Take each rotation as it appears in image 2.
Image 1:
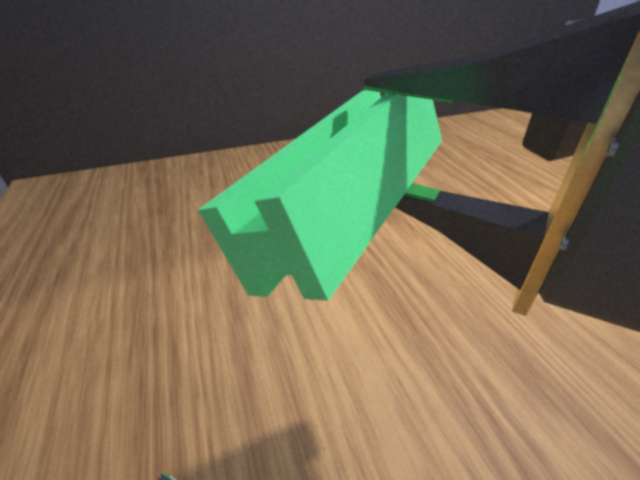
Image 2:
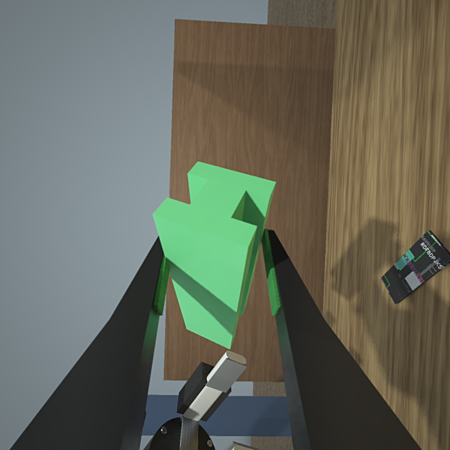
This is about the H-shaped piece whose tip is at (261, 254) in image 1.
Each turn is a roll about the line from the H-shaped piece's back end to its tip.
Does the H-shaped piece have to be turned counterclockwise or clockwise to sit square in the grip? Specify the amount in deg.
23° counterclockwise

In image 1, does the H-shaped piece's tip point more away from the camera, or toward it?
Toward
